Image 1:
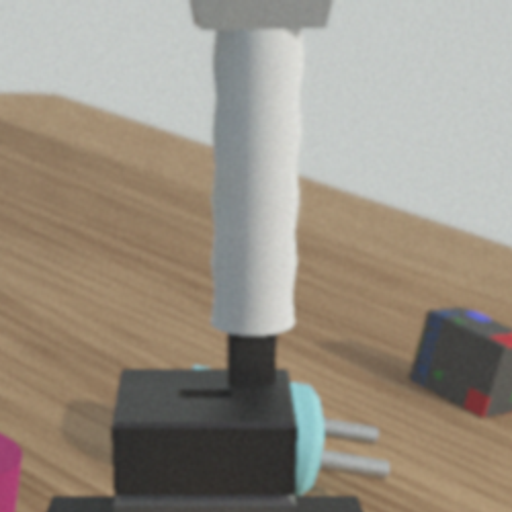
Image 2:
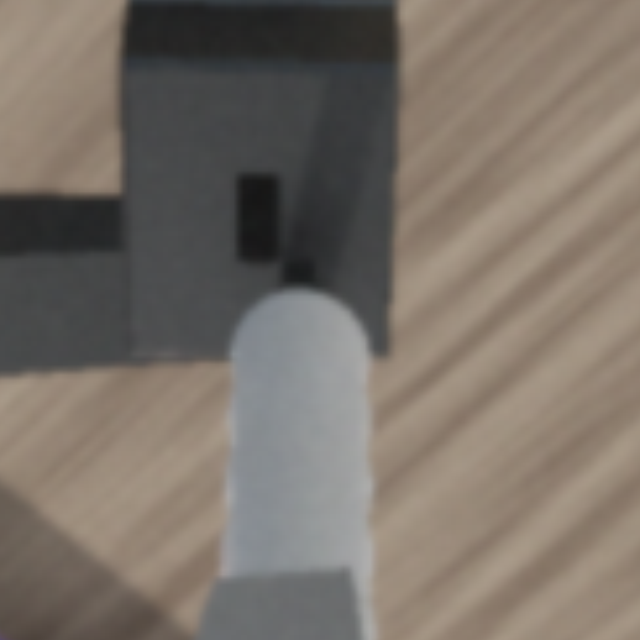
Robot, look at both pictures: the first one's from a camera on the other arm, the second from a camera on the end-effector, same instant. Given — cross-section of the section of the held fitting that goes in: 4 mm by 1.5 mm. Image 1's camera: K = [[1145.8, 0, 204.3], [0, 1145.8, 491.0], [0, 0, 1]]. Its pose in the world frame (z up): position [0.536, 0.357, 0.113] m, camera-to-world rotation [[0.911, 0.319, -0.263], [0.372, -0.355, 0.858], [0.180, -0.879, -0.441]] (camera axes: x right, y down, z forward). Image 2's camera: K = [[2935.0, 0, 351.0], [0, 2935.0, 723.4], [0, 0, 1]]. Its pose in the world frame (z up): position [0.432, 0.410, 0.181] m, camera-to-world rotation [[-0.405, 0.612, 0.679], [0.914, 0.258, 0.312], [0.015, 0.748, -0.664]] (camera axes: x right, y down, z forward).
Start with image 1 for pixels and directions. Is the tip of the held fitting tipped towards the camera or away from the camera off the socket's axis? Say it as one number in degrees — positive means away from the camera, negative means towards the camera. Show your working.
If it were straight, the held fitting would be seen about 68° from end-on
It's seen about 68° from end-on
Its rear end leans 68 - 68 = 0°
So: 0
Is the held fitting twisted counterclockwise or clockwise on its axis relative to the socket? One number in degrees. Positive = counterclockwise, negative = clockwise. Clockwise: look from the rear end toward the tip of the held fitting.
7
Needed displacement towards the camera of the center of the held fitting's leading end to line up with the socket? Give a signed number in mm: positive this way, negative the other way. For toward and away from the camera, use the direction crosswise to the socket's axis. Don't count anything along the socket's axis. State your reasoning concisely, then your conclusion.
Image 1: tip at (251, 382), socket at (204, 393)
Image 2: tip at (301, 298), socket at (258, 218)
Let g be the gap along the axis, d the offset away from image 1's camera, and s the offset to the right in image 1
s ≈ 3.8 mm
In image 1 it looks 0.9 mm out along the axis: 0.92 g + 0.39 d - 0.01 s = 0.9
In image 2 it looks 2.1 mm across the axis (right is positive): 1.0 d + 0.01 s = 2.1
Solving: g = 0.1 mm, d = 2.1 mm
So: 2.1
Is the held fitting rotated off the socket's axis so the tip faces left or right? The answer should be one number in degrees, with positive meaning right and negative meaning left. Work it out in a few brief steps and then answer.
Tip at (251, 382)
20 mm back along its center line: (255, 137)
If it were straight, that would be at (255, 137)
The difference has a component of 0.0 px left
At about 13.21 px/mm, that's 0.0 / 13.21 = 0.0 mm
Its rear end leans asin(0.0 / 20) = 0° that way
So: 0
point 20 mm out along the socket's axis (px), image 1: (204, 144)
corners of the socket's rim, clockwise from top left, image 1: (177, 388), (232, 388), (232, 398), (176, 398)
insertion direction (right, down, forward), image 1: [0.00, 0.89, 0.46]
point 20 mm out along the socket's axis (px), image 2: (248, 465)
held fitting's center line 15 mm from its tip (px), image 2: (298, 481)
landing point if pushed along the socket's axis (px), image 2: (301, 296)
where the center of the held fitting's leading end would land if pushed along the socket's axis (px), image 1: (251, 384)
